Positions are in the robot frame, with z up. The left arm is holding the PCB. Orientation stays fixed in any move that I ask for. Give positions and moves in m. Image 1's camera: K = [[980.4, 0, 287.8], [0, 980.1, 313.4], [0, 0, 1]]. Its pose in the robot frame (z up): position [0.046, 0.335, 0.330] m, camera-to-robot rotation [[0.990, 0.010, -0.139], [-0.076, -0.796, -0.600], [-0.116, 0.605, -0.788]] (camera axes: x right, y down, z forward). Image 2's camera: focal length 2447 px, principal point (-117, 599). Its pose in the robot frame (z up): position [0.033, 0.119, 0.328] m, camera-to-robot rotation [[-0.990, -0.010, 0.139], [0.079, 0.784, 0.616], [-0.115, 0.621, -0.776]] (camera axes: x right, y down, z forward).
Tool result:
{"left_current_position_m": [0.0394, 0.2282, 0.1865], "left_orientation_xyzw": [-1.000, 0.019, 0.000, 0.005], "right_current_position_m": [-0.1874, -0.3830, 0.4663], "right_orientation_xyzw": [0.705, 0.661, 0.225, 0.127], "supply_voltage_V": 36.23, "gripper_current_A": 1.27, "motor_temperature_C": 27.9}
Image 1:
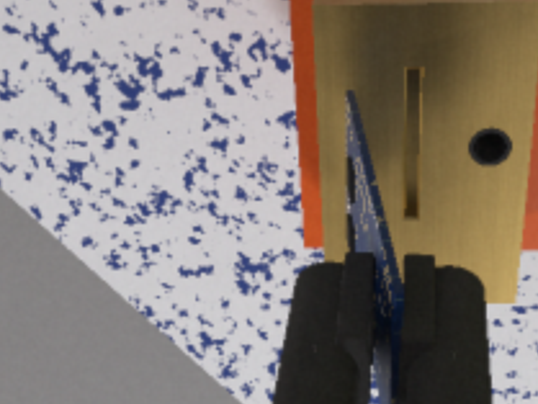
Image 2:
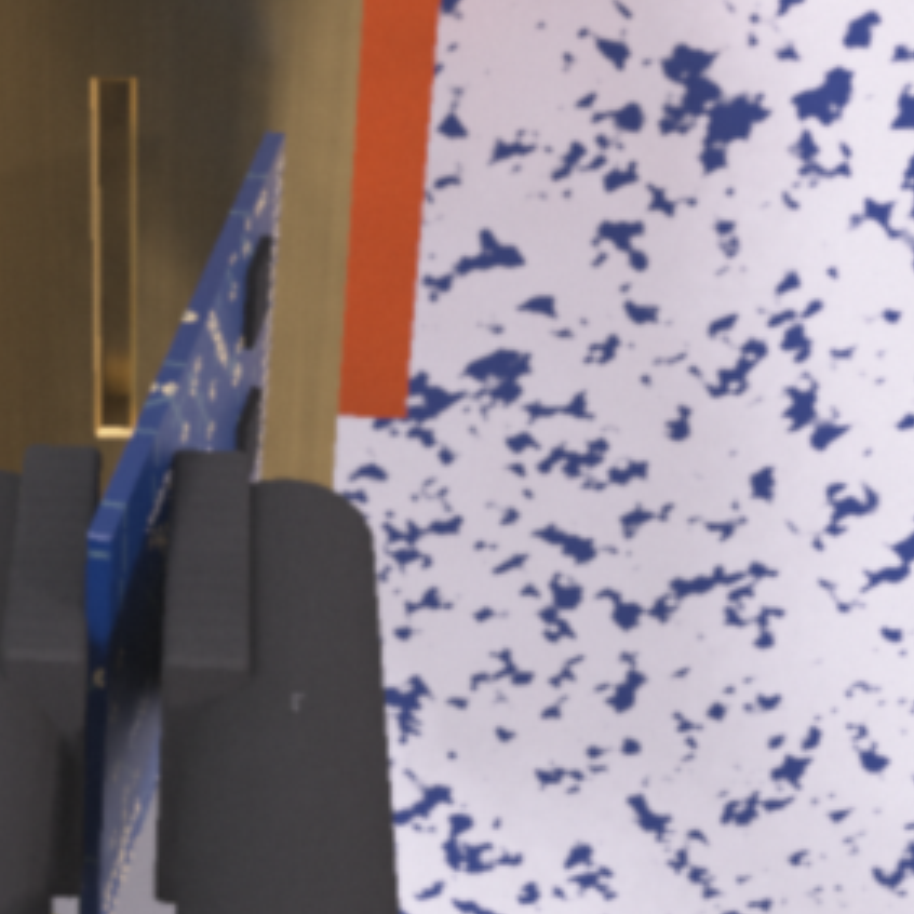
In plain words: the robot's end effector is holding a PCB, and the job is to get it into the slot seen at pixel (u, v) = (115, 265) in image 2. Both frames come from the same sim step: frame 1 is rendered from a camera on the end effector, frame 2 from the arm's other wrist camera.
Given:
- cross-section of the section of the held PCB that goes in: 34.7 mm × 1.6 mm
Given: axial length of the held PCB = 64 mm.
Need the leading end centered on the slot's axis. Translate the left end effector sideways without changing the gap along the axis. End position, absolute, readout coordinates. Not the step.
[0.0526, 0.2276, 0.1865]
